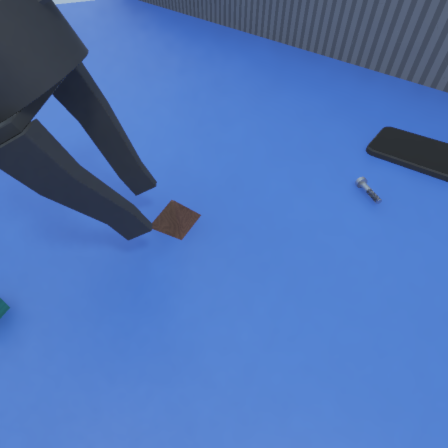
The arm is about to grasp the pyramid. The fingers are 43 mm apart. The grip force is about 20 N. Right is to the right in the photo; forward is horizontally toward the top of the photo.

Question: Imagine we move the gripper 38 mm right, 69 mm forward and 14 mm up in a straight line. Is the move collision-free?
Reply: Yes.
